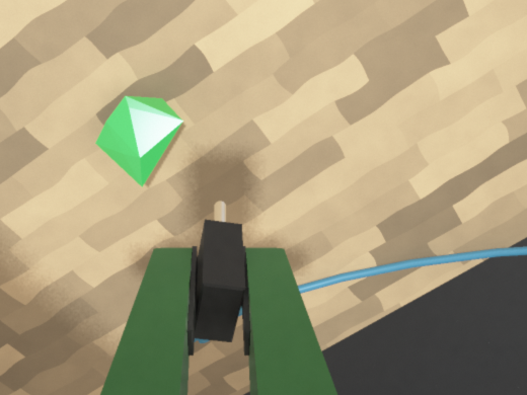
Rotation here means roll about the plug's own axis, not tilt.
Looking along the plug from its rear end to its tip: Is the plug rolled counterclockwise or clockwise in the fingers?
Clockwise
